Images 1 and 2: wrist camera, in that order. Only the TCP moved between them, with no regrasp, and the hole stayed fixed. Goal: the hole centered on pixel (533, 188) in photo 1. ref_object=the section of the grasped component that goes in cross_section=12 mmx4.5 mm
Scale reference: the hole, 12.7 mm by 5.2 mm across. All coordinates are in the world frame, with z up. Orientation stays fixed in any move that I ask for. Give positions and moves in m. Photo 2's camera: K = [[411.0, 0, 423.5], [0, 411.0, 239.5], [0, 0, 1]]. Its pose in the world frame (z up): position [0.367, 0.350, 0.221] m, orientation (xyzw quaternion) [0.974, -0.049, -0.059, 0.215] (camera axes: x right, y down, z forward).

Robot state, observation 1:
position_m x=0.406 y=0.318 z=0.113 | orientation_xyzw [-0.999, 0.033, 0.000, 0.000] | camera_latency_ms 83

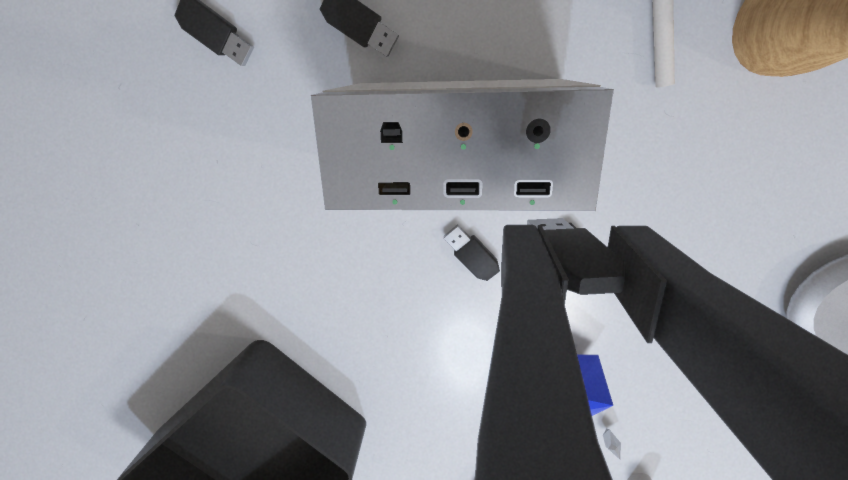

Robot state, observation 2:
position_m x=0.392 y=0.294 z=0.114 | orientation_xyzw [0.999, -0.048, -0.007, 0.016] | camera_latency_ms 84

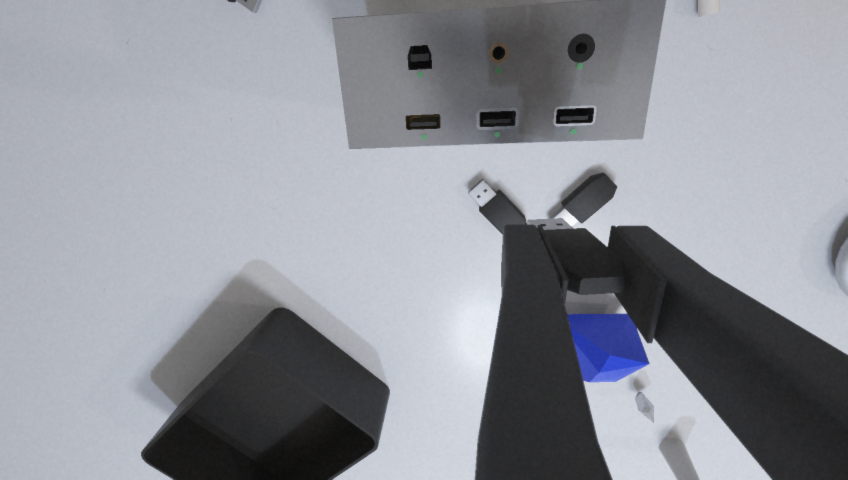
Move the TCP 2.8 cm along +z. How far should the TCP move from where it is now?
x=0.000 y=0.000 z=0.028
